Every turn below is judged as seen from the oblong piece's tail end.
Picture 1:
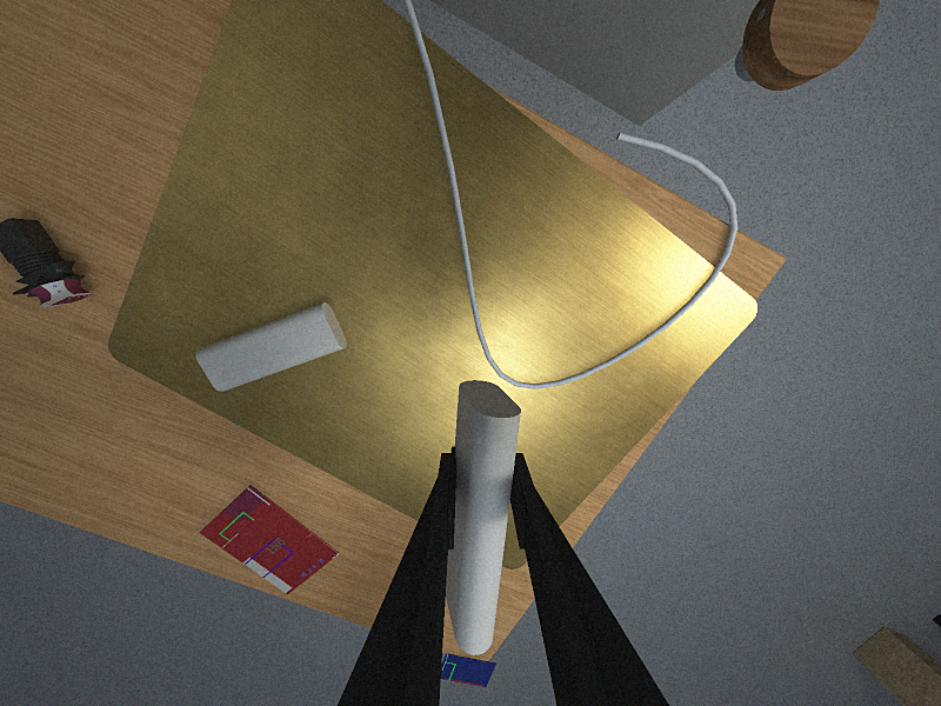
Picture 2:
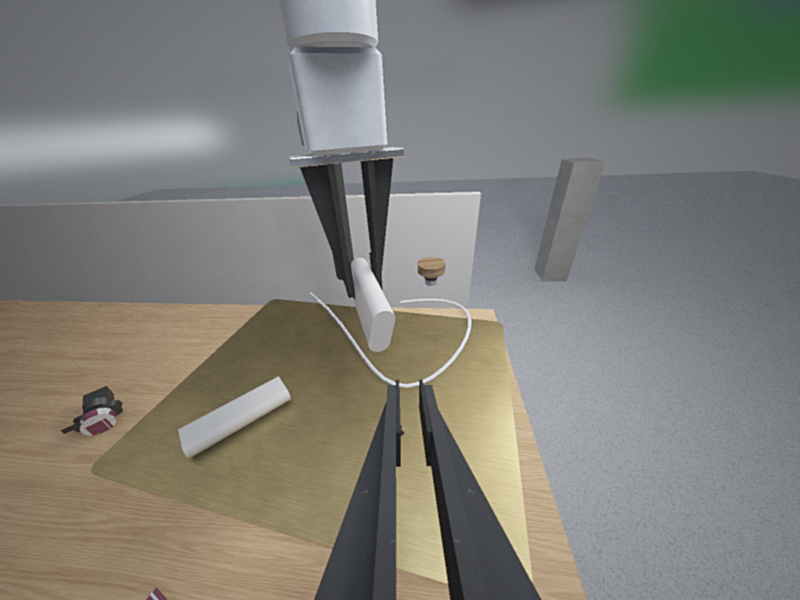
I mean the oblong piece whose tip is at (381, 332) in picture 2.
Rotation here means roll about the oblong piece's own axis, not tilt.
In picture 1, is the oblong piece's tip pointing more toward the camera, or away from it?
away

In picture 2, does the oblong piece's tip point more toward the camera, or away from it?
toward

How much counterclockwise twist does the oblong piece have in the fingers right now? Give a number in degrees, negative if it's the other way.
15

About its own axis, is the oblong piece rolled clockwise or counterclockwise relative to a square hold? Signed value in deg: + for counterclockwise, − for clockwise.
15
